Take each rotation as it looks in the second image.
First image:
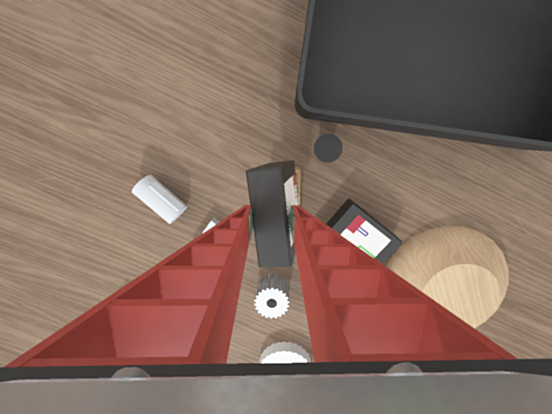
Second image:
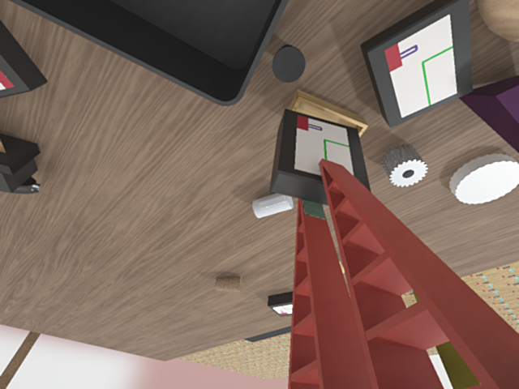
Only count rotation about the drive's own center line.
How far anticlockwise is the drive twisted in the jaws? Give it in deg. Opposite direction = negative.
+7
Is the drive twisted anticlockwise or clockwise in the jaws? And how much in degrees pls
anticlockwise, 7°
